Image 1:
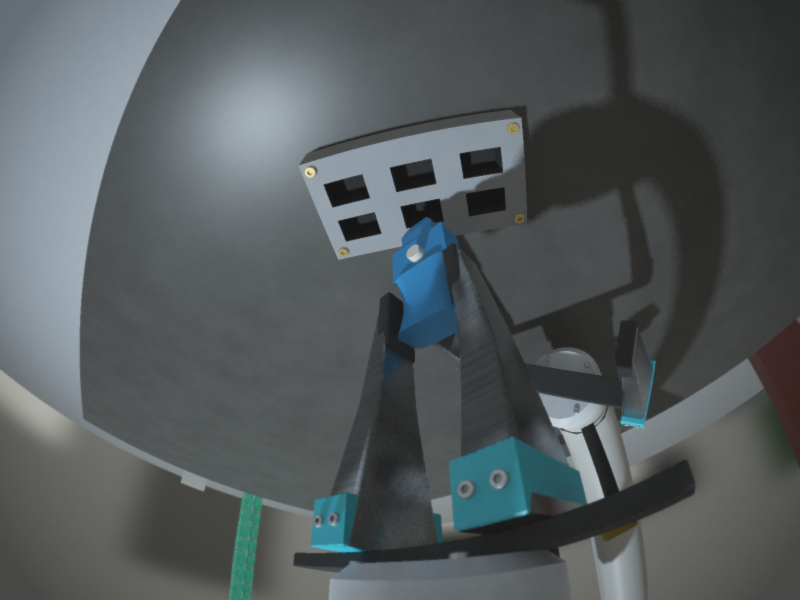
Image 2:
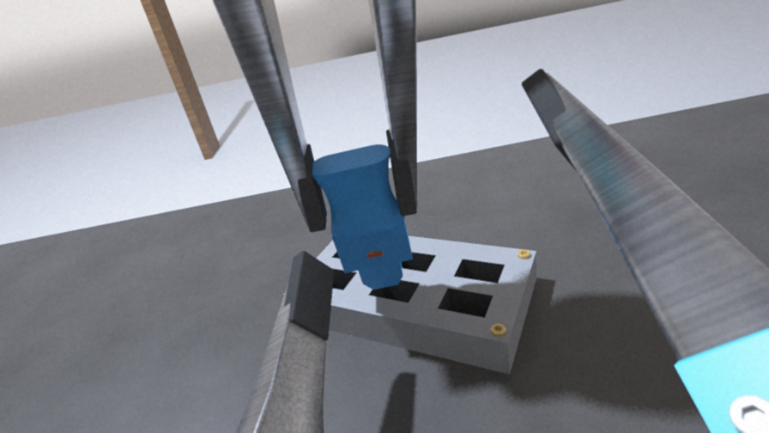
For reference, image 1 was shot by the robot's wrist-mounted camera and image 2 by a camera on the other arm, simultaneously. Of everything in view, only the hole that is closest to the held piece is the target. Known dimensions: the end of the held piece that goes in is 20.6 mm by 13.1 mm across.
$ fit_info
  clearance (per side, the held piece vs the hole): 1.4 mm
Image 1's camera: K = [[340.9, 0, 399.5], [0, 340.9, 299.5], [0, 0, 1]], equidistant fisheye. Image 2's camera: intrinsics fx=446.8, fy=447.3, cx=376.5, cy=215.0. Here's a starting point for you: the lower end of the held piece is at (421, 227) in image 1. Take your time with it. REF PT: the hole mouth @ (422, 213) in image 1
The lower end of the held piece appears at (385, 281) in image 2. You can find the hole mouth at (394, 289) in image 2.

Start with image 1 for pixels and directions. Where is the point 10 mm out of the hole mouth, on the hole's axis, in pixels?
(423, 222)
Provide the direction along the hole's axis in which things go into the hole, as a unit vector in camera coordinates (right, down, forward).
[-0.01, -0.69, 0.72]
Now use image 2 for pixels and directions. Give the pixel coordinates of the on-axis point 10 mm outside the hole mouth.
(391, 274)
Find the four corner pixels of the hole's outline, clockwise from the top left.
(381, 276), (420, 283), (408, 303), (368, 295)
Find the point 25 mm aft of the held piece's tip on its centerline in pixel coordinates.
(374, 244)
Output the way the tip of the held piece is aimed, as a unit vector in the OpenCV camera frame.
[0.22, 0.80, 0.56]
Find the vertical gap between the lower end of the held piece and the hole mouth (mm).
8
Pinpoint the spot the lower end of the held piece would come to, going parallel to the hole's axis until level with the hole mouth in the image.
(387, 293)
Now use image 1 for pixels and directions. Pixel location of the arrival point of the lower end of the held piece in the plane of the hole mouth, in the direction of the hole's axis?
(420, 220)
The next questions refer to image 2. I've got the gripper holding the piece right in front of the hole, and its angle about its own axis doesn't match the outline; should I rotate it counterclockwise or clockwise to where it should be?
Rotate it 28.2° clockwise.
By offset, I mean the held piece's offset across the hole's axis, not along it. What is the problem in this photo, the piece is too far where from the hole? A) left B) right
A
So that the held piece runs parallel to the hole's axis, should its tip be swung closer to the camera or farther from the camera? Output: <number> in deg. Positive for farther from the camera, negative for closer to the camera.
-4.4
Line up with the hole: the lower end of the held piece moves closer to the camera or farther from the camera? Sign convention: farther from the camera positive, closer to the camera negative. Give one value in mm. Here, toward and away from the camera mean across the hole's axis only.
+3
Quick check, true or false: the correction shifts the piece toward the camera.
False
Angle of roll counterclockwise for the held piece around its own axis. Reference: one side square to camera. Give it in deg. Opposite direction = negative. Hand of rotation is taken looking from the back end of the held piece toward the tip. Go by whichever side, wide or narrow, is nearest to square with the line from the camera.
-7.7
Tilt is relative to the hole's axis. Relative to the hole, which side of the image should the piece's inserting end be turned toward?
Left
